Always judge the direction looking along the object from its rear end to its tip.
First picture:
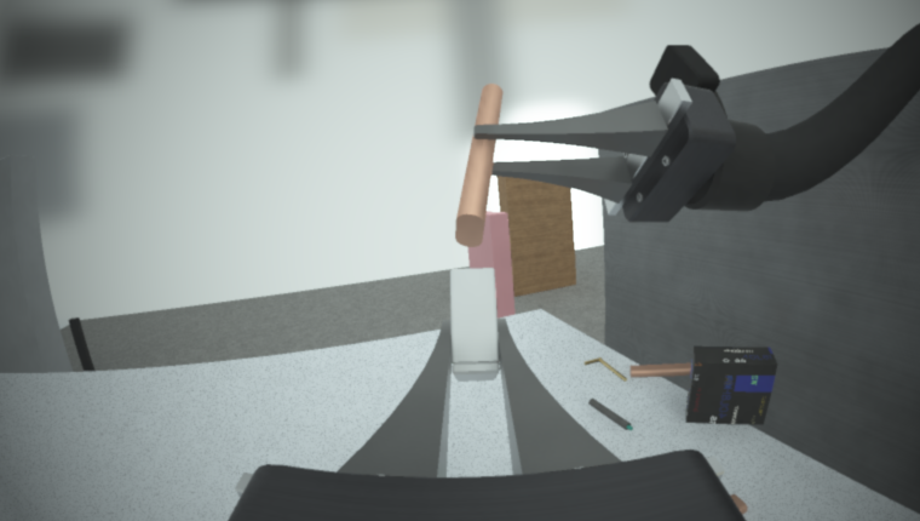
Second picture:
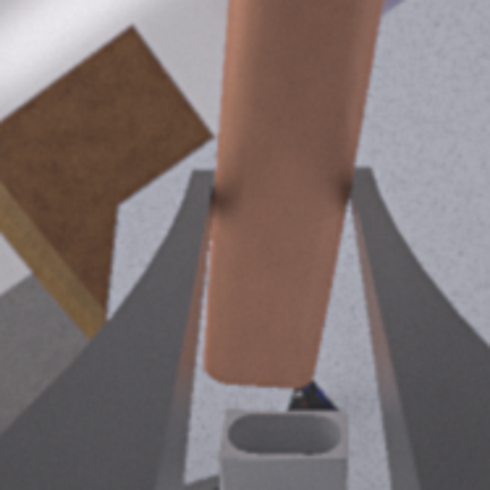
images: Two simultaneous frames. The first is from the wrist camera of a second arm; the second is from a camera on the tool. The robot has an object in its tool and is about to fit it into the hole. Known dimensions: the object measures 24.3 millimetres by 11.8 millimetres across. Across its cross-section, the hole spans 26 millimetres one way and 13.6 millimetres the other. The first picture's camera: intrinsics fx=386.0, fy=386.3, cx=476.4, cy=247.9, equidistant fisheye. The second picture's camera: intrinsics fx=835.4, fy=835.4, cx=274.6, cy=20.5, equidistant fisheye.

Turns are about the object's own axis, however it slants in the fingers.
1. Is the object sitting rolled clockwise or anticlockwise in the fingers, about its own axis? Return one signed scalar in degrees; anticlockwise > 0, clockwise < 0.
-1
